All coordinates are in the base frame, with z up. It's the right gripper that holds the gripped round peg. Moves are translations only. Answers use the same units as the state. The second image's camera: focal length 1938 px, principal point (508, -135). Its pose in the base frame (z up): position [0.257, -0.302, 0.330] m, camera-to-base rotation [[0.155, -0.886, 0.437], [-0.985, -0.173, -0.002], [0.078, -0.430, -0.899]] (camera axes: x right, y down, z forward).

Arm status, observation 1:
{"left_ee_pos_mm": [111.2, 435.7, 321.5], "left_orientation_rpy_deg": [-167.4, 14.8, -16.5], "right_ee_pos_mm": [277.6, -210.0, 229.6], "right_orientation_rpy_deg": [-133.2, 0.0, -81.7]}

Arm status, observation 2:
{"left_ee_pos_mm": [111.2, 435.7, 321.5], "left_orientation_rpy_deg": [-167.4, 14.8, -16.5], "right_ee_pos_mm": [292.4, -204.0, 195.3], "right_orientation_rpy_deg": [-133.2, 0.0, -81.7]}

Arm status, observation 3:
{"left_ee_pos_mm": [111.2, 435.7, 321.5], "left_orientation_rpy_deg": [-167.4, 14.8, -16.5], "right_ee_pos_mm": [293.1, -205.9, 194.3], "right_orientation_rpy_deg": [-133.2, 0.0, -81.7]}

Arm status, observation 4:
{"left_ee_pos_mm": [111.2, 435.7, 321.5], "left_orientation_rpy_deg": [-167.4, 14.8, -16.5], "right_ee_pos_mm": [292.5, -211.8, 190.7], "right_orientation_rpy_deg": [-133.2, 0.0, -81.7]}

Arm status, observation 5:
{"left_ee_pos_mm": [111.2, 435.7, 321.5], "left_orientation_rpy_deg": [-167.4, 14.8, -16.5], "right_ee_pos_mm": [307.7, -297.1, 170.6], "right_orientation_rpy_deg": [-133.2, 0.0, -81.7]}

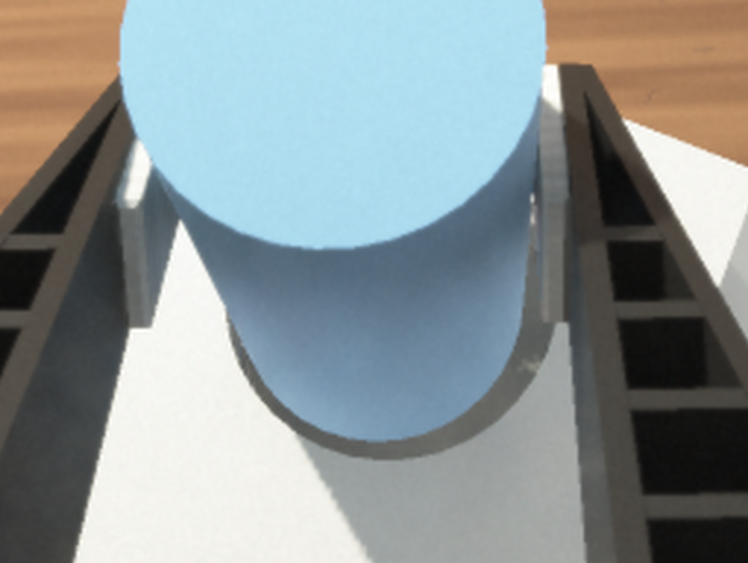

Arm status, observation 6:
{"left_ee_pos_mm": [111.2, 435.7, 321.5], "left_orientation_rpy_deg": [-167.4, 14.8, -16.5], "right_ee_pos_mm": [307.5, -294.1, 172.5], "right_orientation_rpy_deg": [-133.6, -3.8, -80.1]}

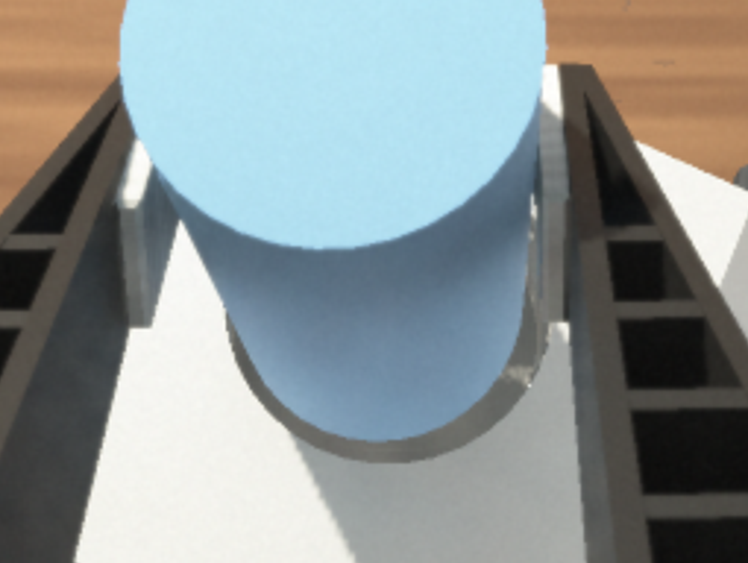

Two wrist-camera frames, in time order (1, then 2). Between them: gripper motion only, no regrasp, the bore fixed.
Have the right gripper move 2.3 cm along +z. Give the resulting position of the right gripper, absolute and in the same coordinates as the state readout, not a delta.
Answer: [307.5, -294.1, 195.5]
